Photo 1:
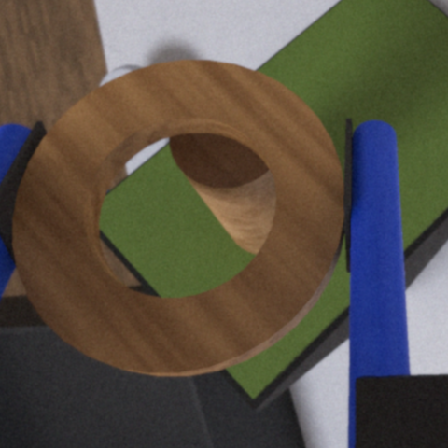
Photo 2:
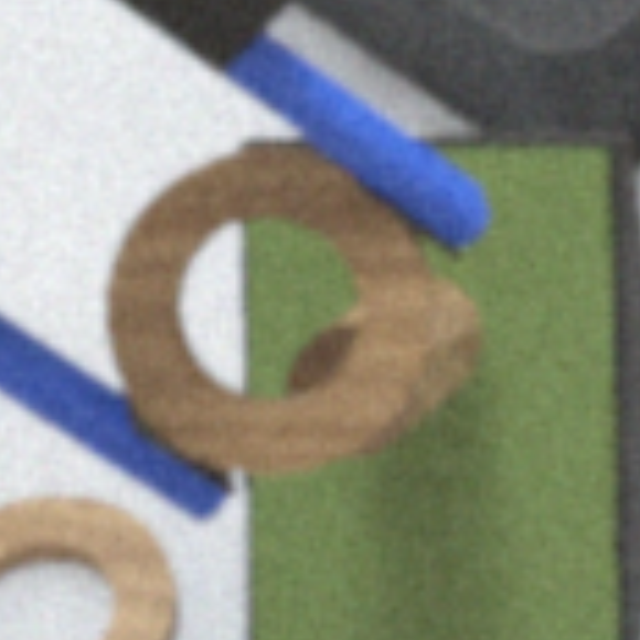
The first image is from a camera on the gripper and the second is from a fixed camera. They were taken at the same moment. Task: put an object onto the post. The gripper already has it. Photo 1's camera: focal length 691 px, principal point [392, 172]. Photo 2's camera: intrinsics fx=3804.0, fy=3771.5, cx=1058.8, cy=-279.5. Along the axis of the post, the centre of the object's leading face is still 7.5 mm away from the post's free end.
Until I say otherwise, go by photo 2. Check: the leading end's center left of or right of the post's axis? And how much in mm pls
Left, 11.0 mm

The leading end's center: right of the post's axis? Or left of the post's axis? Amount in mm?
Left, 11.0 mm

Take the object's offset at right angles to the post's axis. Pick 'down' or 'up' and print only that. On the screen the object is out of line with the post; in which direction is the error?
up

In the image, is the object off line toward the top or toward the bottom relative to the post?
Toward the top

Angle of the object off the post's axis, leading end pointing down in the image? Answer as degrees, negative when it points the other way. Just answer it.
-0.4
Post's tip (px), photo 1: [227, 133]
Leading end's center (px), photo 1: [190, 214]
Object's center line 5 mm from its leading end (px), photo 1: [183, 206]
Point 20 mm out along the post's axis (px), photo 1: [203, 85]
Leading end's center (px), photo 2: [275, 306]
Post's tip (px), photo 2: [351, 390]
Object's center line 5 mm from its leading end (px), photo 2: [268, 311]
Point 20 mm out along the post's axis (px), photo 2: [322, 412]
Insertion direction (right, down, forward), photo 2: [0.05, 0.00, 1.00]
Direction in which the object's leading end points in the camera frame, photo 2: [0.04, -0.01, 1.00]
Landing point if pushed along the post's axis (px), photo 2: [287, 299]
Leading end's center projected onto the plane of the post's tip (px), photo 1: [200, 226]

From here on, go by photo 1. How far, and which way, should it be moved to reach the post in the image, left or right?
3.4 mm right

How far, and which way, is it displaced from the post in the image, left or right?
3.4 mm left

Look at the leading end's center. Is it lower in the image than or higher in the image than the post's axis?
Lower

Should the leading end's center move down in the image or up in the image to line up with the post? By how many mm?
Up, 18.7 mm
